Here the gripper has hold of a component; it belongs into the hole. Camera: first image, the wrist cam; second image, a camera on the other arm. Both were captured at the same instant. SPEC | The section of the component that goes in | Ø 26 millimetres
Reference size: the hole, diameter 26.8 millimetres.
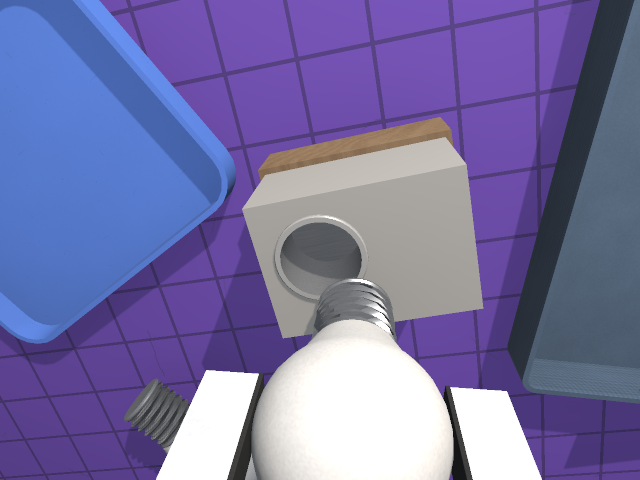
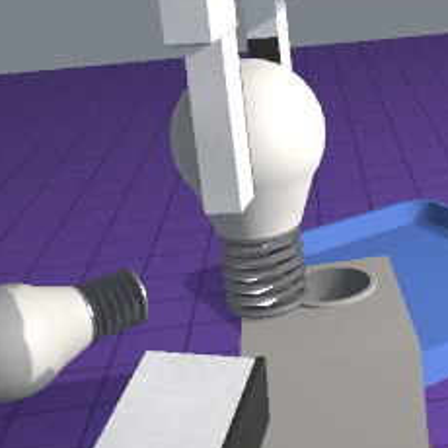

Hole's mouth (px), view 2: (329, 283)
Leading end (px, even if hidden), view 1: (354, 309)
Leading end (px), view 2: (267, 301)
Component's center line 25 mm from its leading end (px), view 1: (353, 355)
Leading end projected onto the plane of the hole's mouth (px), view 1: (354, 308)
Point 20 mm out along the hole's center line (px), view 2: (324, 226)
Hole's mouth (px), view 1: (320, 260)
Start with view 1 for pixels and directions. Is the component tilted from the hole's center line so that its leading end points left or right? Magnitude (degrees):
0 degrees
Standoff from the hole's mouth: 0.02 cm
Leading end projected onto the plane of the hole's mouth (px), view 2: (268, 301)
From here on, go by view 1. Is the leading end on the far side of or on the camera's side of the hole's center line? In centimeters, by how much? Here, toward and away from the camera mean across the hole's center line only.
1.71 cm to the far side
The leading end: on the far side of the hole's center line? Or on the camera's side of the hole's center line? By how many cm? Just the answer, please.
1.71 cm to the far side
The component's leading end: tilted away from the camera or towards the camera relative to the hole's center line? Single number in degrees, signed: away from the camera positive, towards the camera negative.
0
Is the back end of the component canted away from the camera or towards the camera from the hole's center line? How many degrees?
0 degrees
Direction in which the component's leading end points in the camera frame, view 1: [0.08, -0.41, 0.91]
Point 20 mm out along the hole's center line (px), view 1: (315, 291)
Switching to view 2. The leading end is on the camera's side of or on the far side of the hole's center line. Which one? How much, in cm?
0.73 cm to the camera's side
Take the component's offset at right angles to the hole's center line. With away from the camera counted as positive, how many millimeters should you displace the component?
7.3 mm
